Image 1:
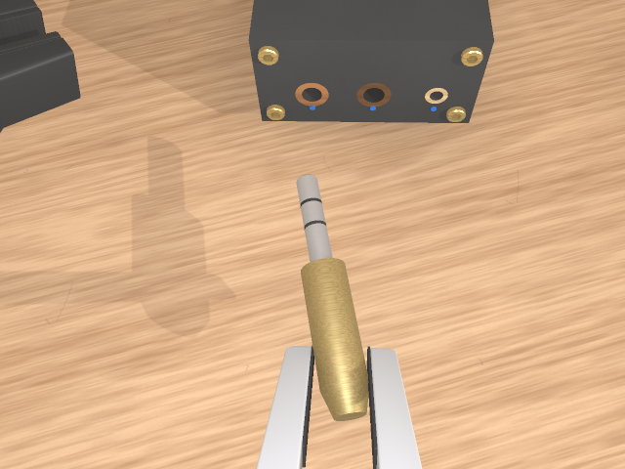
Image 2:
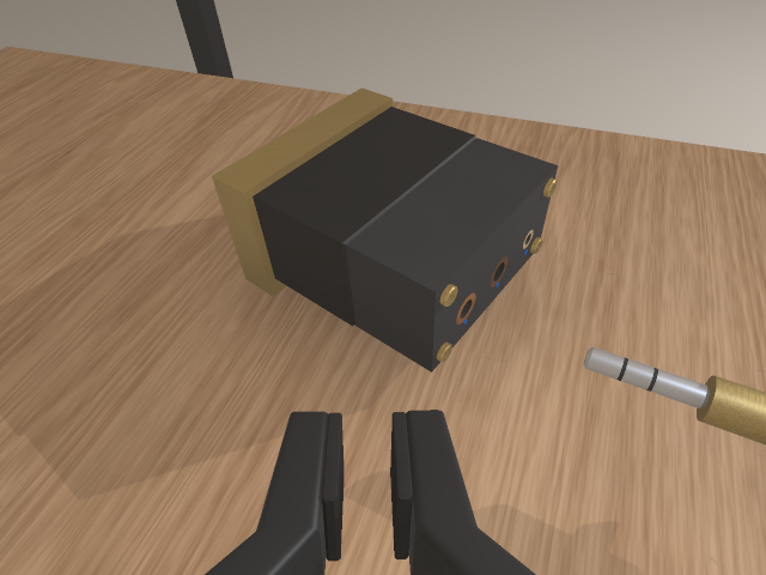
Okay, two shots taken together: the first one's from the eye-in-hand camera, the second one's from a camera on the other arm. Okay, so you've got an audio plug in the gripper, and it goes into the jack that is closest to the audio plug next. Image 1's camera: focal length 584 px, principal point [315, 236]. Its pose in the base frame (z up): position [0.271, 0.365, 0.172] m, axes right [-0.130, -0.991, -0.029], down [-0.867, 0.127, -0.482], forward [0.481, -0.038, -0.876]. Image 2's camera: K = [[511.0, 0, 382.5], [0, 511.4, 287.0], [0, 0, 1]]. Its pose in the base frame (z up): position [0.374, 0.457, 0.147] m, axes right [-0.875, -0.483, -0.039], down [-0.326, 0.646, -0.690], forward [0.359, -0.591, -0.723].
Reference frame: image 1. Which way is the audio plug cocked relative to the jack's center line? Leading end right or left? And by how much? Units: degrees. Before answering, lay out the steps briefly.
Leading end at [306, 178]
50 mm back along its center line: [335, 338]
If it were straight, that would be at [297, 341]
The difference has a component of 38.2 px right
At about 3.92 px/mm, that's 38.2 / 3.92 = 9.7 mm
Its back end leans asin(9.7 / 50) = 11° that way, so its leading end points left
Answer: Left, 11°
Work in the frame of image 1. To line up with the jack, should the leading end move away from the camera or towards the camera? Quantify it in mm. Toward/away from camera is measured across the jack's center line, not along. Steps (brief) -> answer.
Image 1: leading end at [306, 178], jack at [311, 94]
Image 2: leading end at [586, 356], jack at [466, 309]
Let g be the gap along the axis, d the offset away from image 1's camera, and s the offset to the right in image 1
s ≈ -0.3 mm
In image 1 it looks 24.2 mm out along the axis: 0.74 g + 0.67 d = 24.2
In image 2 it looks -3.7 mm across the axis (down is positive): 0.67 d - 0.74 s = -3.7
Solving: g = 38.0 mm, d = -5.9 mm
Answer: Away, 5.9 mm
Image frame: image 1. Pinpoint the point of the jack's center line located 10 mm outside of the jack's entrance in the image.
[310, 117]
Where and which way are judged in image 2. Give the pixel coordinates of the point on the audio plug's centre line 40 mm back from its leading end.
[750, 413]
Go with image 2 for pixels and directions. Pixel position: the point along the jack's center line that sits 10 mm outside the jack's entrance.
[493, 323]
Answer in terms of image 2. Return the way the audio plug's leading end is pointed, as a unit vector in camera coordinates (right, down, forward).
[-0.89, -0.31, 0.34]
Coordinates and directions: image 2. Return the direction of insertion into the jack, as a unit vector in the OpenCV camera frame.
[-0.78, -0.43, 0.45]
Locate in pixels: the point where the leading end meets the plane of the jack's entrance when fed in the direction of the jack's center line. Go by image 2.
[467, 296]
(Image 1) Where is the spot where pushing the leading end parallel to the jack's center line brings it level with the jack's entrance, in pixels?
[311, 82]
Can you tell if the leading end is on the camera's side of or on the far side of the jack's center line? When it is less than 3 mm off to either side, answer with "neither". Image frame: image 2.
Camera's side
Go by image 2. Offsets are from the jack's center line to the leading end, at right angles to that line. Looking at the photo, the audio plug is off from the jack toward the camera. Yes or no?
Yes
